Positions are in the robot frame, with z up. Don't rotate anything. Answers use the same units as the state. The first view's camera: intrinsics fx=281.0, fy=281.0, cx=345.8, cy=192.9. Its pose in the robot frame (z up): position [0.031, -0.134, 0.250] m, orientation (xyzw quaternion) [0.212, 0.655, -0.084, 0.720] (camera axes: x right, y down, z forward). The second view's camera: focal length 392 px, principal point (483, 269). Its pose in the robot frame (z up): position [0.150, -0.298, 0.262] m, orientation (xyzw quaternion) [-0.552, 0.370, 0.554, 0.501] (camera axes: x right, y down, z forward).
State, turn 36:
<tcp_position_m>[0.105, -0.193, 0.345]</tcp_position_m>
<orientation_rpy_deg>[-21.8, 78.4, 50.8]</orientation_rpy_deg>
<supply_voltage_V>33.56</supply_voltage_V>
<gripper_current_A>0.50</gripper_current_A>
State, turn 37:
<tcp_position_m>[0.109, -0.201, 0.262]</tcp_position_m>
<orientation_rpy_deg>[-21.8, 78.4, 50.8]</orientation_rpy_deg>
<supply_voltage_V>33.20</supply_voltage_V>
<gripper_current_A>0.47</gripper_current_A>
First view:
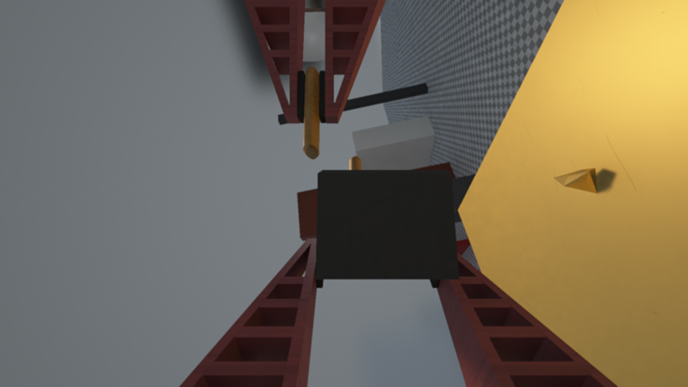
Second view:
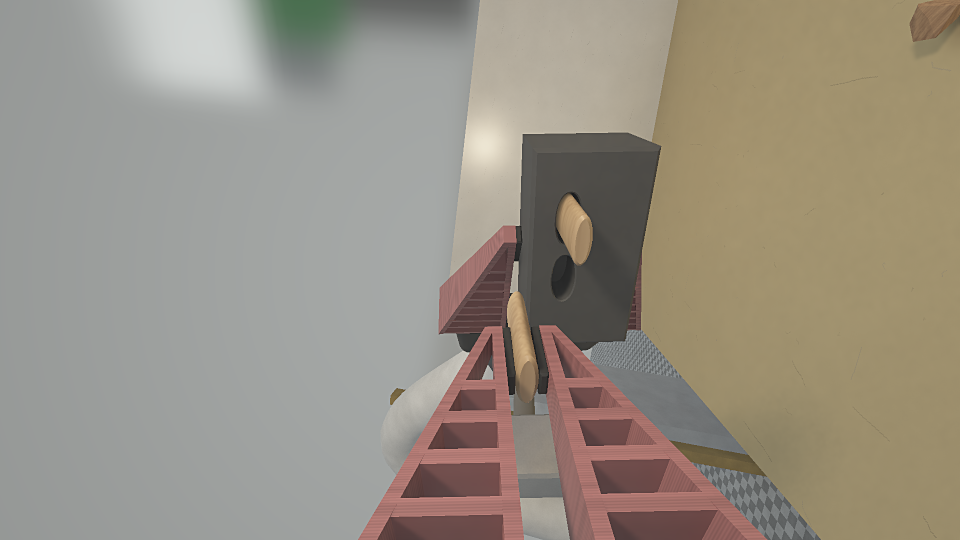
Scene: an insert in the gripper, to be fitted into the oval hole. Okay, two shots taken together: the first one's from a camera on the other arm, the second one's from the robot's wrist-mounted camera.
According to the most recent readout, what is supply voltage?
33.20 V

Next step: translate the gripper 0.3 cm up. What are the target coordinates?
[0.109, -0.201, 0.265]
